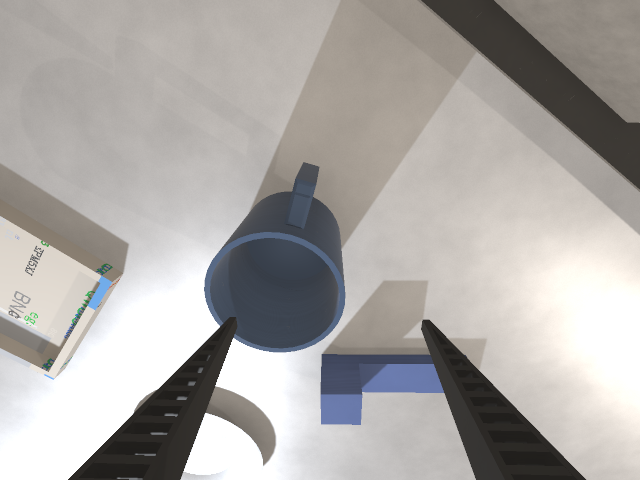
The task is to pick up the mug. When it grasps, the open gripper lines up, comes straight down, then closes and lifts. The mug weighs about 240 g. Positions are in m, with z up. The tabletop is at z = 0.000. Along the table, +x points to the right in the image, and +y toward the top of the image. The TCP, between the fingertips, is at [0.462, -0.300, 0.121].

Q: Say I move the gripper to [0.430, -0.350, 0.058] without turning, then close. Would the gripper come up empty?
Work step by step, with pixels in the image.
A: Open fingertips: [225, 322] and [346, 323]
Their height above the table: 0.058 m
Way in: clear.
The fingers overlap it by 0.032 m from their tips.
They only catch its edge, so the first finger pushes it aside.
Answer: Yes

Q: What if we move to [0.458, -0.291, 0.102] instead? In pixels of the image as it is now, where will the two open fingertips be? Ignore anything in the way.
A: [236, 286] and [405, 288]

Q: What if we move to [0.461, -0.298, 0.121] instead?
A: [235, 319] and [420, 321]
